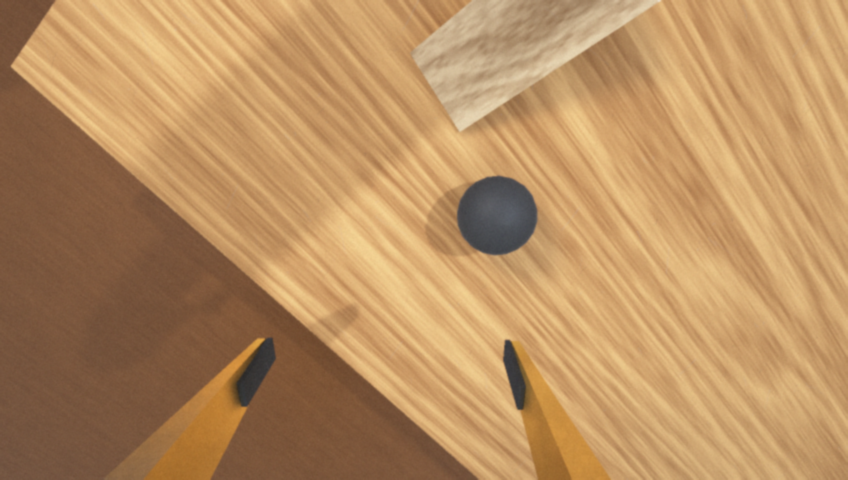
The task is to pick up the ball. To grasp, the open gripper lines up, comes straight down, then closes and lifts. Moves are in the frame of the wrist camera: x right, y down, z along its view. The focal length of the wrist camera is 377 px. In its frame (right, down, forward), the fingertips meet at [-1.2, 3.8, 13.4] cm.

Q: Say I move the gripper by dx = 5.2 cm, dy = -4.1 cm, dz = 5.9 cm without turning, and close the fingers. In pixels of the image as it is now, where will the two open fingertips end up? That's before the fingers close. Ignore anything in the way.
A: [421, 234] and [580, 235]

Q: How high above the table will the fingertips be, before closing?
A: 5.3 cm

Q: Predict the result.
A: The fingers miss it, and close on air.
